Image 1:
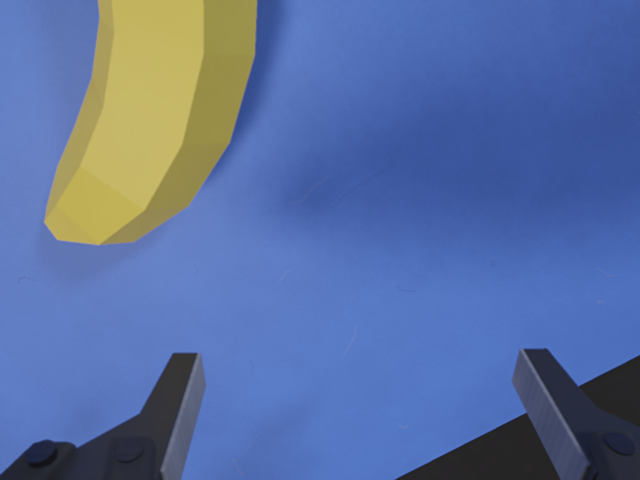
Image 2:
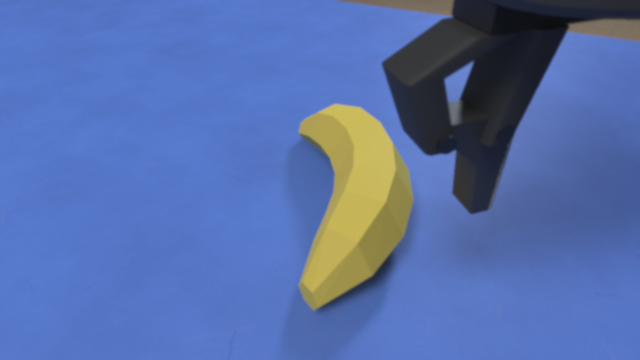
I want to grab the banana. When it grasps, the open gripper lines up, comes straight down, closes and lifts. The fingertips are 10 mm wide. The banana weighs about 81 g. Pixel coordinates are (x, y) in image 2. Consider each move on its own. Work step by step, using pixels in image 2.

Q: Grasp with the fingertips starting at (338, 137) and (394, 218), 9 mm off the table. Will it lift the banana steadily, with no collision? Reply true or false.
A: Way in: a finger hits the banana at (391, 182).
Answer: false

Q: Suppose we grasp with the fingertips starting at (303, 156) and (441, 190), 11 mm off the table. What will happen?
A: Way in: clear.
The fingers overlap it by 20 mm from their tips.
Width at the pads: 45 mm
Once gripped, the pads press on it about 10° from head-on.
Weight: about 81 g
Center of mass: (356, 174), 9 mm horizontally from the middle of where it's gripped
The pads can hold that.
Answer: It's held firmly, and lifts cleanly.

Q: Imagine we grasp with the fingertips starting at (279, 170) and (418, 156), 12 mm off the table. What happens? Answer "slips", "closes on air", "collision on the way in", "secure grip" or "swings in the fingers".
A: Way in: clear.
The fingers overlap it by 19 mm from their tips.
Width at the pads: 36 mm
Once gripped, the pads press on it about 10° from head-on.
Weight: about 81 g
Center of mass: (356, 174), 14 mm horizontally from the middle of where it's gripped
The pads can hold that.
Answer: secure grip
